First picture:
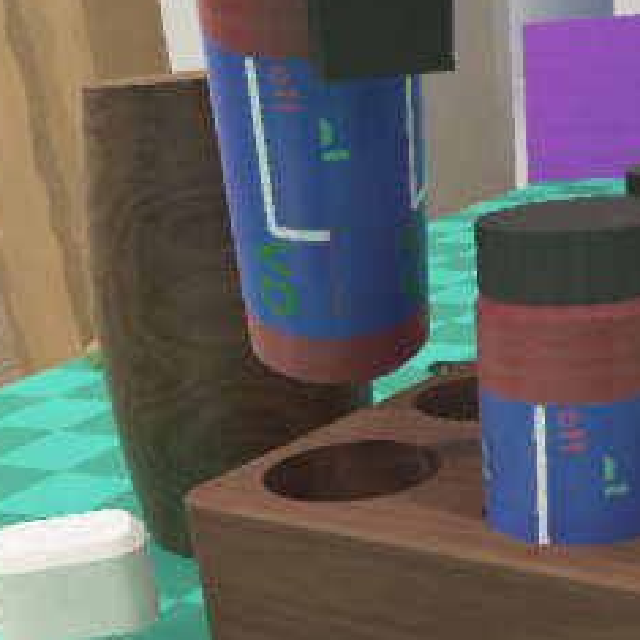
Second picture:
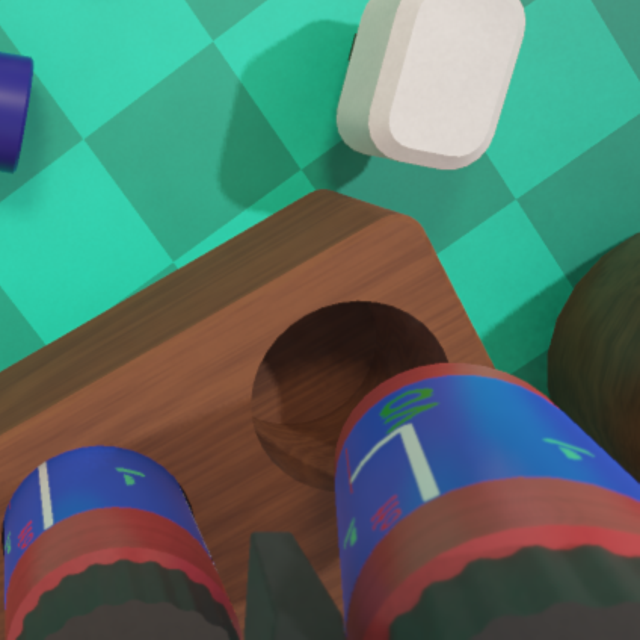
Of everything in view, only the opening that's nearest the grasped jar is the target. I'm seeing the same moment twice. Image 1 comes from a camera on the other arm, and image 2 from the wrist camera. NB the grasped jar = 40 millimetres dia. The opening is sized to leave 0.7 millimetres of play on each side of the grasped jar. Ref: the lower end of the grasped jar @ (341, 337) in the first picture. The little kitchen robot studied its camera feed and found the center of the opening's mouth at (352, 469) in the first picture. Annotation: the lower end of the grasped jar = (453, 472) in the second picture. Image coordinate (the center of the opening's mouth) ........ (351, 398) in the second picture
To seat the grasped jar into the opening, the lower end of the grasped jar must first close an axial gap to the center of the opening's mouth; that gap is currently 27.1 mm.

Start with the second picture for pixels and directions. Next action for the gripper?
Swing the grasped jar's tail end 19 degrees right and 5 degrees down in the image, pivoting on its leading end. Shift the grasped jar 8.2 mm left and 4.0 mm up in the image. Then guide it straight in.
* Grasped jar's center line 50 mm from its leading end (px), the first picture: (318, 104)
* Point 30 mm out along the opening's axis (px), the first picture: (336, 334)
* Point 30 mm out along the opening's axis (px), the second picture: (416, 457)
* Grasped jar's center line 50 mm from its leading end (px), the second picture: (511, 593)
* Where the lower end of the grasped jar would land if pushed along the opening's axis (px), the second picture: (390, 417)
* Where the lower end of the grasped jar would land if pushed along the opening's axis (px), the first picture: (355, 456)
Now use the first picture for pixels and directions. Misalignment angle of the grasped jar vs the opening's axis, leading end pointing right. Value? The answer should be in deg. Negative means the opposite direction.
-1
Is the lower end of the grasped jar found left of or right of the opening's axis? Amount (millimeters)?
Right, 1.1 mm
